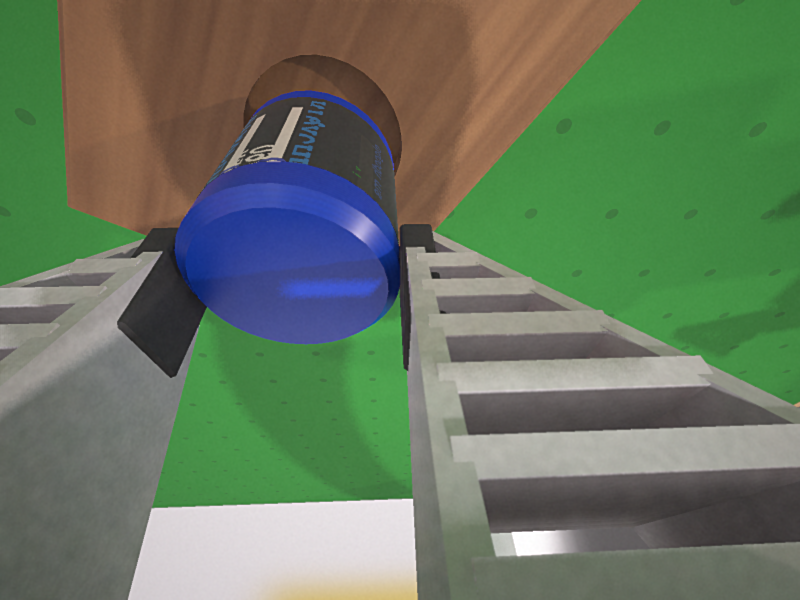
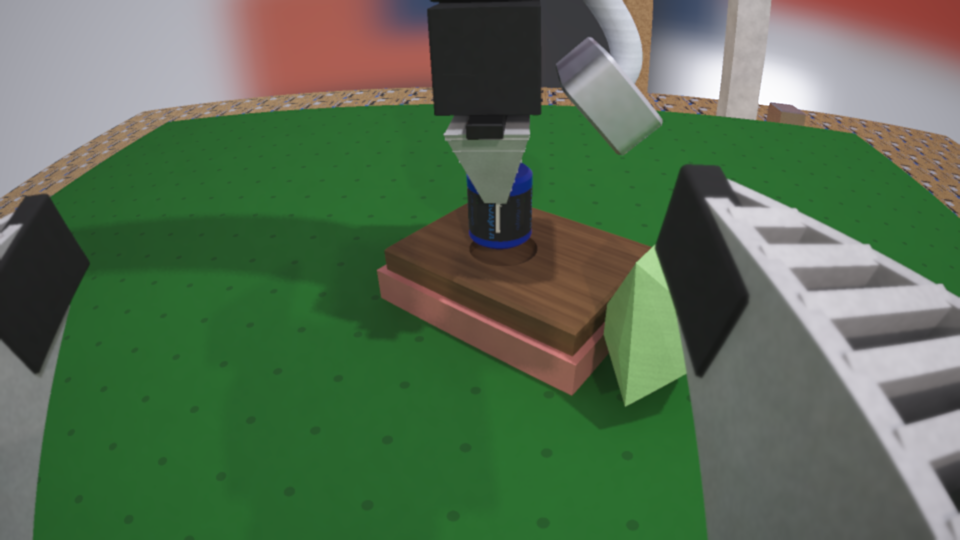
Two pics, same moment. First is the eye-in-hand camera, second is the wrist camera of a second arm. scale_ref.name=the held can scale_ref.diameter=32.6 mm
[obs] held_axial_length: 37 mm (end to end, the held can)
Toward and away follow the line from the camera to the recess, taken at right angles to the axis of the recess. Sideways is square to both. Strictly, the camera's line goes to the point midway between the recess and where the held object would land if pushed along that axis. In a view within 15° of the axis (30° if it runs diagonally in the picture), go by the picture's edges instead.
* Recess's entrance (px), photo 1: (325, 147)
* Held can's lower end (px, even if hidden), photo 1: (321, 169)
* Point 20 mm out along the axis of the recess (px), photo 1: (313, 192)
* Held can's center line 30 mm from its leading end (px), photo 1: (300, 257)
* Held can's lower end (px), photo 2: (500, 235)
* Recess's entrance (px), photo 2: (503, 247)
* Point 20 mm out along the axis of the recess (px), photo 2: (503, 214)
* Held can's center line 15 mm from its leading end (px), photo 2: (499, 209)
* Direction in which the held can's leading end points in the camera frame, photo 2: [0.03, 0.84, 0.55]
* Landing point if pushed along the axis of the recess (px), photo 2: (500, 247)
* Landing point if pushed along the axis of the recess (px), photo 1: (324, 154)
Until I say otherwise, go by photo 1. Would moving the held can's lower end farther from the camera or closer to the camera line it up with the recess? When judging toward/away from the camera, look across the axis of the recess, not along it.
Closer
